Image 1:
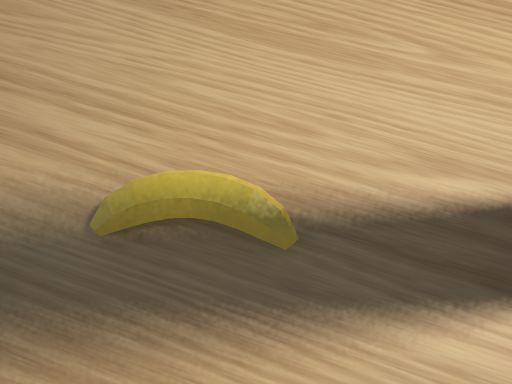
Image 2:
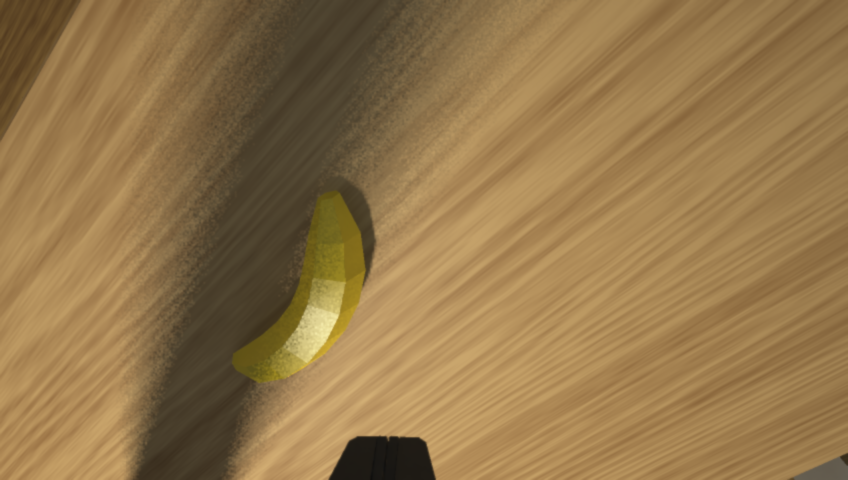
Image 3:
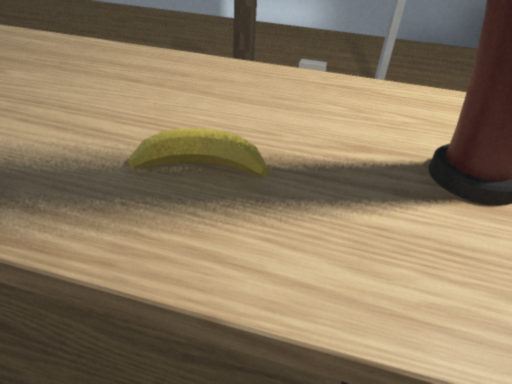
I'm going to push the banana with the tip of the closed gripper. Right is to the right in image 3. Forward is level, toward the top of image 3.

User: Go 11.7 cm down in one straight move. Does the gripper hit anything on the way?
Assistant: No.
